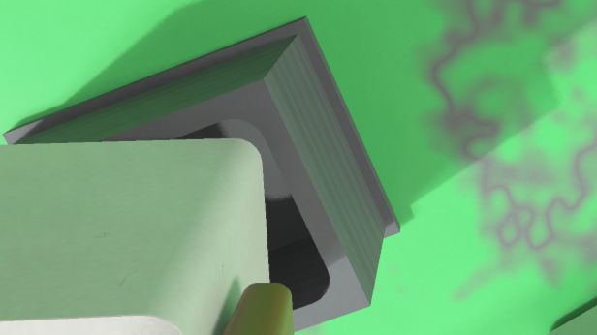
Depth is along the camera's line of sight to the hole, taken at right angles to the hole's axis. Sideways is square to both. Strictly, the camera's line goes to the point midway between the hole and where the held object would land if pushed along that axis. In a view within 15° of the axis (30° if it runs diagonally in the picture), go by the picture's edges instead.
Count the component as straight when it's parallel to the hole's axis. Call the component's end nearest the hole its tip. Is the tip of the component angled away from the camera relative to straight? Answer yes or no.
yes

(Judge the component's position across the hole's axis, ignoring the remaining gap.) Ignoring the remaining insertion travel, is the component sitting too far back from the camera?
No.

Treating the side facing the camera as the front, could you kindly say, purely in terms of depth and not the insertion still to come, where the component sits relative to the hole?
In front of it

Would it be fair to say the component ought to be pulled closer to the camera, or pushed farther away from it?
pushed

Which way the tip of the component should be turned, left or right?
It should be turned to the right.

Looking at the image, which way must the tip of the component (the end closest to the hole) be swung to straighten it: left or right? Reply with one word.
right

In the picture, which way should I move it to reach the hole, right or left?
right

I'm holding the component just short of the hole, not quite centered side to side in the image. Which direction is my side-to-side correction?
Rightward.

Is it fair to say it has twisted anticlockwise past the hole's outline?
No

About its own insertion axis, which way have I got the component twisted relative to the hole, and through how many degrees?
Clockwise, through 21 degrees.
